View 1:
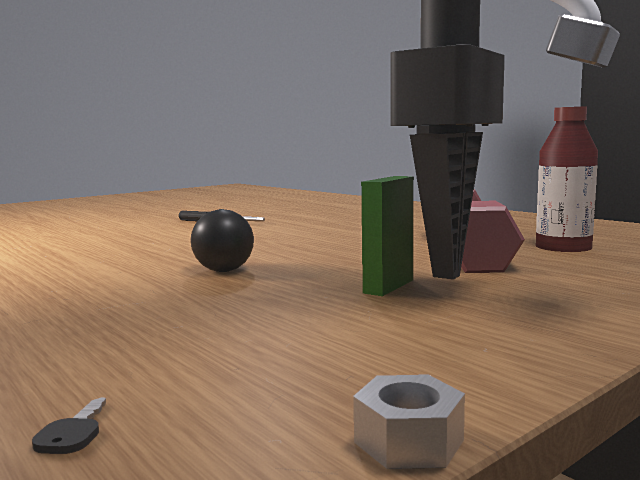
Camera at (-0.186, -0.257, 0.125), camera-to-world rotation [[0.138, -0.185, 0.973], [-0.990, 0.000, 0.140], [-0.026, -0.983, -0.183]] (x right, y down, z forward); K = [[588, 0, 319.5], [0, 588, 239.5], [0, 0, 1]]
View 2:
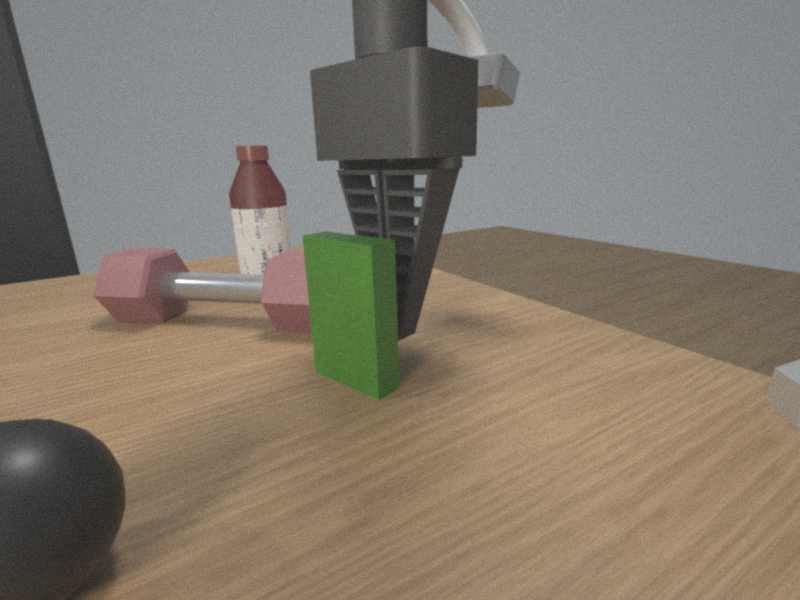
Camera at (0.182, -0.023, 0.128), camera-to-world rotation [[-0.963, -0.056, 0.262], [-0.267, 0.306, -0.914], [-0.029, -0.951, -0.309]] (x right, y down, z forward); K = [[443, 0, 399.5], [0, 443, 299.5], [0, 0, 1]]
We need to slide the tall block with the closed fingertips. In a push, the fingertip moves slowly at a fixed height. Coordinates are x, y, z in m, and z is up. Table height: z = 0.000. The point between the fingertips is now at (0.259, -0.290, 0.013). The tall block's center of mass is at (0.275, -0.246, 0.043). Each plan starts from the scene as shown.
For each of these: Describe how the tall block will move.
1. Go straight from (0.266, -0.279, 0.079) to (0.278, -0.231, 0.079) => It starts to tip over.
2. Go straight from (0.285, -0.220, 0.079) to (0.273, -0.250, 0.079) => It starts to tip over.
